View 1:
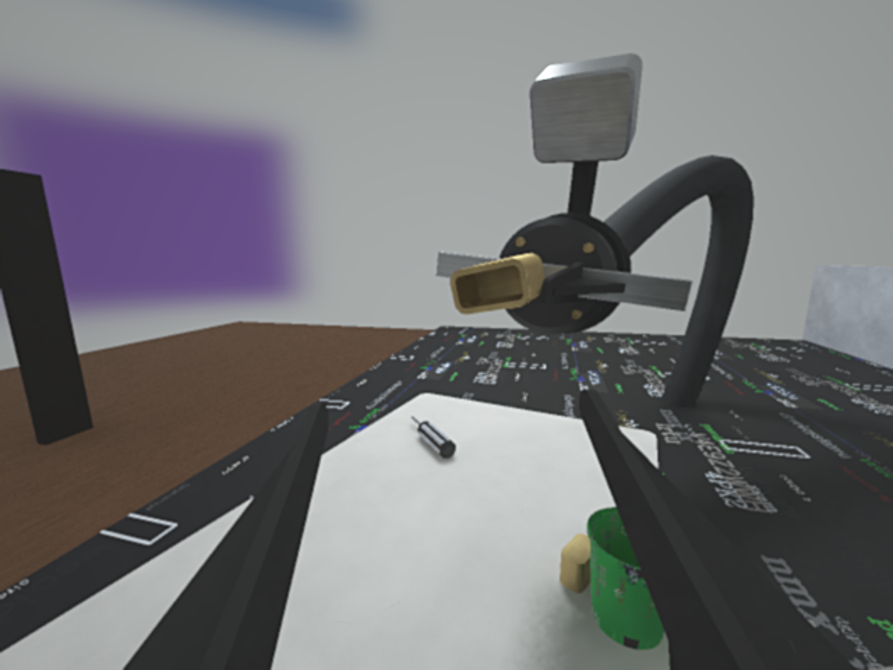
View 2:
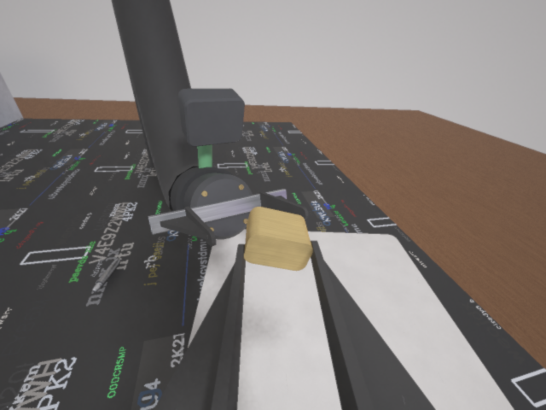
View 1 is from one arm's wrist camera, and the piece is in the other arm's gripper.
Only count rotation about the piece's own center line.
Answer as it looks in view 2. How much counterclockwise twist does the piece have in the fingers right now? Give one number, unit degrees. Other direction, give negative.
-17.7
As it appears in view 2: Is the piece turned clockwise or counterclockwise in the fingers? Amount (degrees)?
17.7 degrees clockwise
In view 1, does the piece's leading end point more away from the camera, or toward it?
toward
